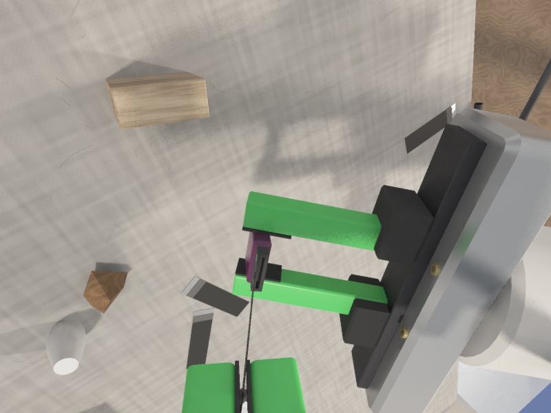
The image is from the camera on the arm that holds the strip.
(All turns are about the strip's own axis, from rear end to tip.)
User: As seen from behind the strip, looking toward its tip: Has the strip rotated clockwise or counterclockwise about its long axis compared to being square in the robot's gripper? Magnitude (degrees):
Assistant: Clockwise, 5.9 deg

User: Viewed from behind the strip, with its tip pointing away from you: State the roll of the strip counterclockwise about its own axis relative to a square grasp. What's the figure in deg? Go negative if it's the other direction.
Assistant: -5.9

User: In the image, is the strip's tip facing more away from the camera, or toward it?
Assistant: Away

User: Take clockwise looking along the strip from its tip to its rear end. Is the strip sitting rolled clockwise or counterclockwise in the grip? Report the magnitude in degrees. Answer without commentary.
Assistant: Counterclockwise, 5.9 deg
